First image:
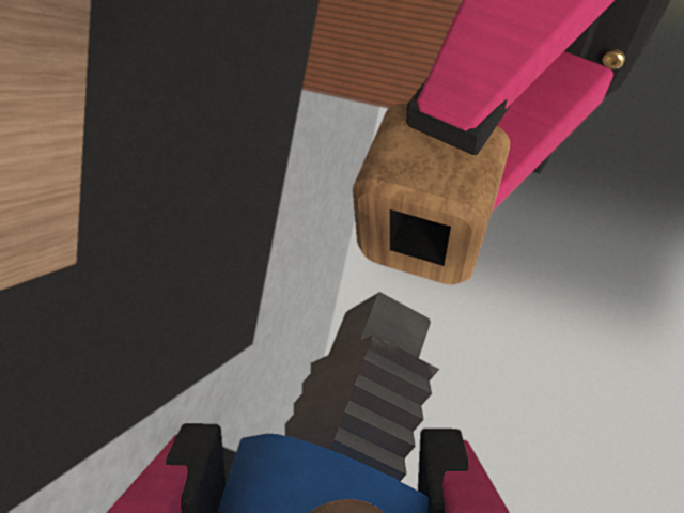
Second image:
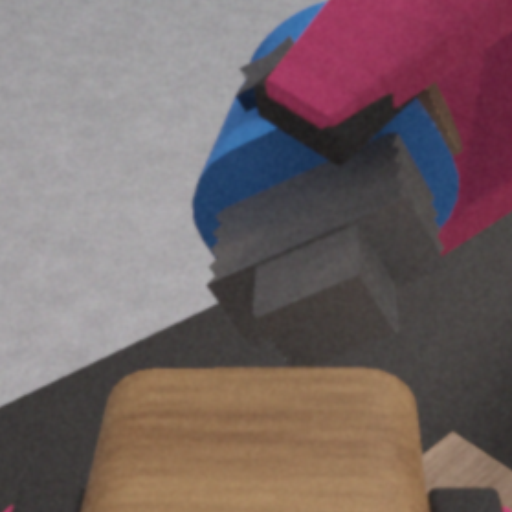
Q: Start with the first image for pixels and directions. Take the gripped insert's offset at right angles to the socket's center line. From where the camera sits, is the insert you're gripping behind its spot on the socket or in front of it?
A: In front
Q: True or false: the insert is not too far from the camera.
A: True
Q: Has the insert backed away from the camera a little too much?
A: No
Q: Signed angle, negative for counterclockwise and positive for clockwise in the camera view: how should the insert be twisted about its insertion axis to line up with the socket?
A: -27°
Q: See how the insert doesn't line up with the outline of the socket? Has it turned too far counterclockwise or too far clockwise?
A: clockwise
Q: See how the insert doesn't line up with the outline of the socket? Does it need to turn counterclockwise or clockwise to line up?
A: counterclockwise
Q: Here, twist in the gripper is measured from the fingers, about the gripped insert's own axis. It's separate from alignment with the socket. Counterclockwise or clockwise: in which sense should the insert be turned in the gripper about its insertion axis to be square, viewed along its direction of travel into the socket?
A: Counterclockwise
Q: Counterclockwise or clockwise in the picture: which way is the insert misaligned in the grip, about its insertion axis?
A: clockwise
